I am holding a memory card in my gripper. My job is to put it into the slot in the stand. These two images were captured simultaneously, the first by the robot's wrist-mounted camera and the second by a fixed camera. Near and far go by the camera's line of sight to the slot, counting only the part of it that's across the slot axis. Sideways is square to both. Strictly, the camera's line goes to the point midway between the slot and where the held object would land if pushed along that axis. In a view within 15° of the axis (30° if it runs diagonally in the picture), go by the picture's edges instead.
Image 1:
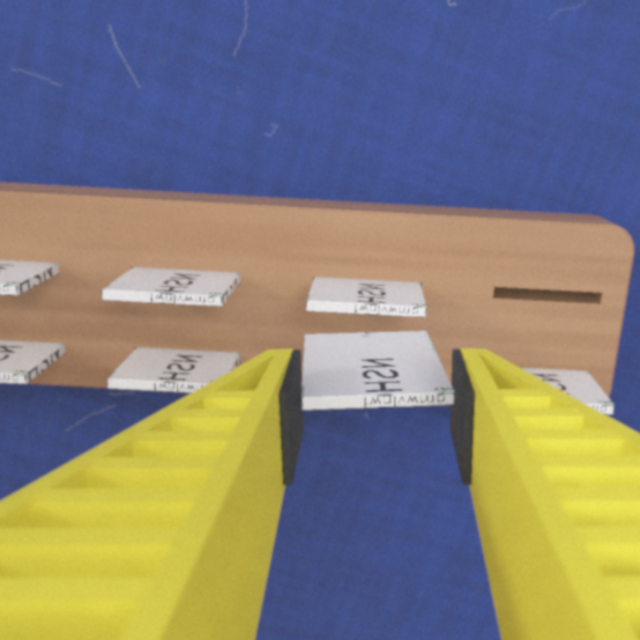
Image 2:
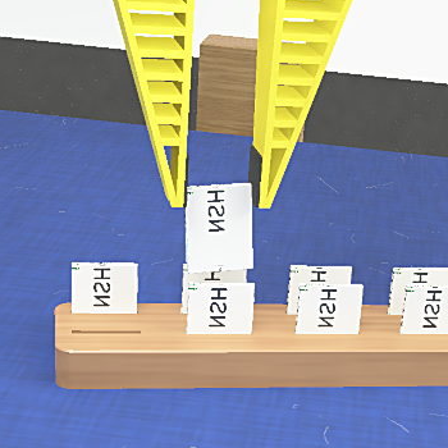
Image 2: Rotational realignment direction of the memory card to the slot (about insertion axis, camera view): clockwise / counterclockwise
clockwise
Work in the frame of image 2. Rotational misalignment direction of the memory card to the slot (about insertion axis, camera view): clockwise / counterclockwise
counterclockwise
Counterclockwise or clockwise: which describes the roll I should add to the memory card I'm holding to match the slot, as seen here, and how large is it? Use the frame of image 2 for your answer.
Clockwise, 4°.
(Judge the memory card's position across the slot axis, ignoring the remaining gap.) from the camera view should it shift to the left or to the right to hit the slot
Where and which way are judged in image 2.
to the left
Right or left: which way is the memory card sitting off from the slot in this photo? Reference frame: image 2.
right
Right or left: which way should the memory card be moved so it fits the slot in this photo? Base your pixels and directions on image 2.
left
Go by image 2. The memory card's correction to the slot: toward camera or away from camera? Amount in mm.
Toward camera, 8.9 mm.
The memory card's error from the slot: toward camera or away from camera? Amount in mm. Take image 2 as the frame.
Away from camera, 8.9 mm.
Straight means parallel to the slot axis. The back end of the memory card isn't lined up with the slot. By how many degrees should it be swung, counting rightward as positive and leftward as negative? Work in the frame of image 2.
+4°
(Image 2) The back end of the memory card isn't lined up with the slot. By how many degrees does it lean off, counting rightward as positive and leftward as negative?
-4°
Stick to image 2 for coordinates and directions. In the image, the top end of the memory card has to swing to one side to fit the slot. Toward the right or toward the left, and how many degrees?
Toward the right, 4°
